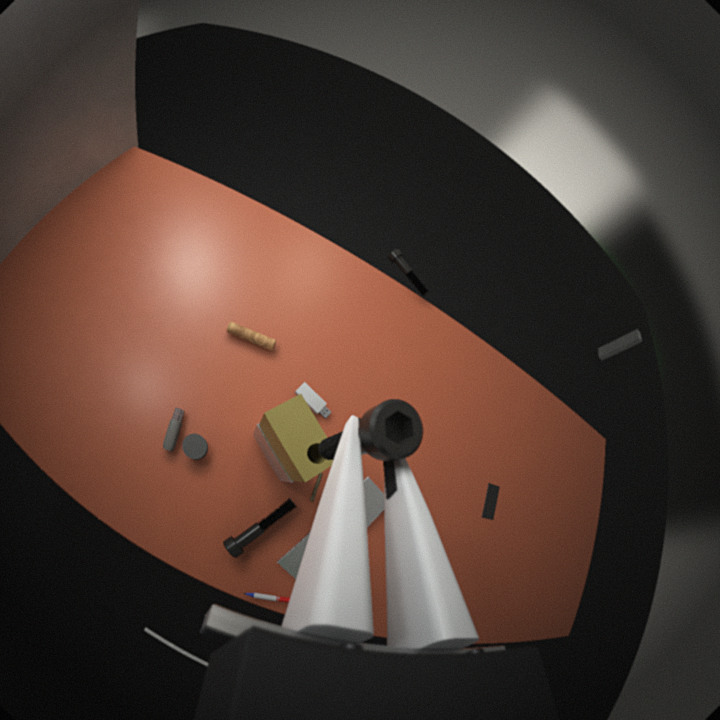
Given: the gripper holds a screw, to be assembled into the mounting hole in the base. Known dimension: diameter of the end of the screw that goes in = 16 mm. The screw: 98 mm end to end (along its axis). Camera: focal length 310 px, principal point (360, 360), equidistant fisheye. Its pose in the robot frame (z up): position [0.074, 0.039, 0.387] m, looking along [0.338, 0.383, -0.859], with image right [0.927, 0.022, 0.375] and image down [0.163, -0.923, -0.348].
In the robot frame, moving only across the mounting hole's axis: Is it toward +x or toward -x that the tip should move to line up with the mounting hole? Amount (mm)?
+x, 0.6 mm
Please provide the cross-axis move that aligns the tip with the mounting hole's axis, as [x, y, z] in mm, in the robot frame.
[0.6, -0.6, 0.0]
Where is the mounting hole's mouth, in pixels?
(317, 453)
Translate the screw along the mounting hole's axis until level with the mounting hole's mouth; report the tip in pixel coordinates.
(316, 452)
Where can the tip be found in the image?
(329, 449)
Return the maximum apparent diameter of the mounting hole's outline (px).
21 px
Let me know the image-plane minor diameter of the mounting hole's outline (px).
20 px
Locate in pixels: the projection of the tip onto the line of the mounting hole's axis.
(330, 449)
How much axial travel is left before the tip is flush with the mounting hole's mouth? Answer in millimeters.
Hard to tell when looking along the axis: roughly 14 to 40 mm. A look from the side would help.
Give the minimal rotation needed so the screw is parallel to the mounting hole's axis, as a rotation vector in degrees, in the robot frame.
[0, 0, 0]
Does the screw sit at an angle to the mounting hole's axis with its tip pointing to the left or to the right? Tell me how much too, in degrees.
0°
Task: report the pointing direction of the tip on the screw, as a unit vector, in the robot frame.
[0.00, 0.00, -1.00]
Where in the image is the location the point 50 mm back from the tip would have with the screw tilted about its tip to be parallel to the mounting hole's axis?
(356, 441)
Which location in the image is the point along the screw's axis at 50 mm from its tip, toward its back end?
(355, 441)
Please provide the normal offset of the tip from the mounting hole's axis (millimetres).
0.8 mm
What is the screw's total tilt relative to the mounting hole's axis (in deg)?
0°
